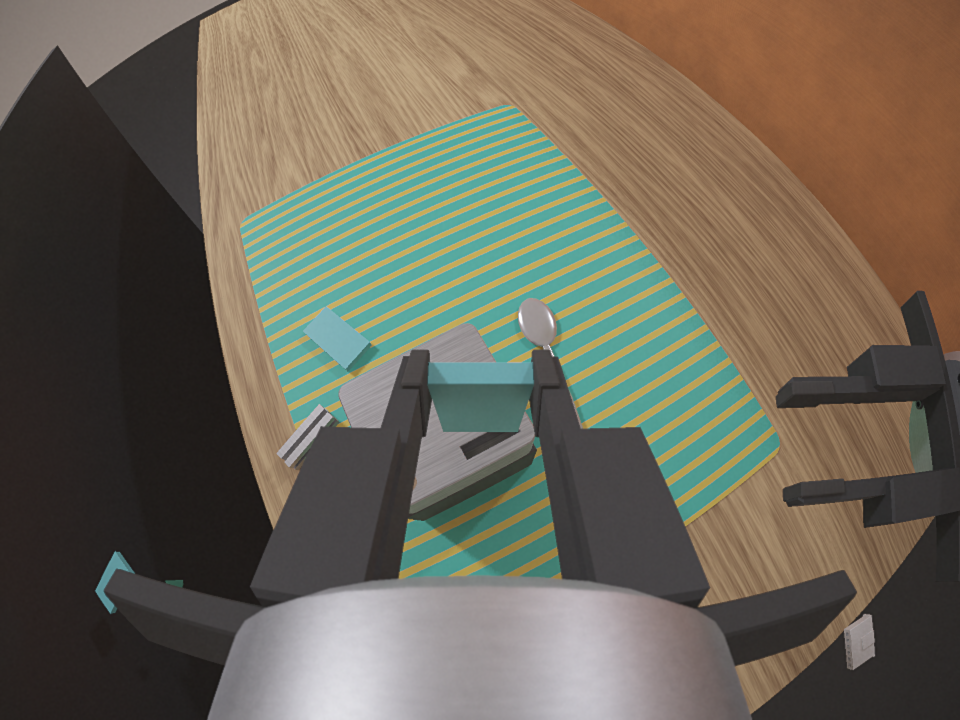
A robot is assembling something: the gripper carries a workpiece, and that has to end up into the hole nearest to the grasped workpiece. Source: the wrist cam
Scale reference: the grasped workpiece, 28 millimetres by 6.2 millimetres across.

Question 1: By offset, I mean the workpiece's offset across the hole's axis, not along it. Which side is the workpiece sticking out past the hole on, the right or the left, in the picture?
left
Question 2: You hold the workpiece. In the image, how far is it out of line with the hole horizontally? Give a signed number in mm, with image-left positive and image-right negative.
+2.1 mm
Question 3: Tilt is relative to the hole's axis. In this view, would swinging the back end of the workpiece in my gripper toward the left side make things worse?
No
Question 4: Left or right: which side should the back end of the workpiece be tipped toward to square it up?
Left
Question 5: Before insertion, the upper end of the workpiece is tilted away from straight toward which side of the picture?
Right
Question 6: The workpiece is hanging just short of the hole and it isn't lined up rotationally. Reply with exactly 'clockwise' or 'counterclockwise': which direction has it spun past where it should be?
clockwise
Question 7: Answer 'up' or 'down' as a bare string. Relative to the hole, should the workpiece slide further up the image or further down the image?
up
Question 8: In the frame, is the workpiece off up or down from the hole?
down
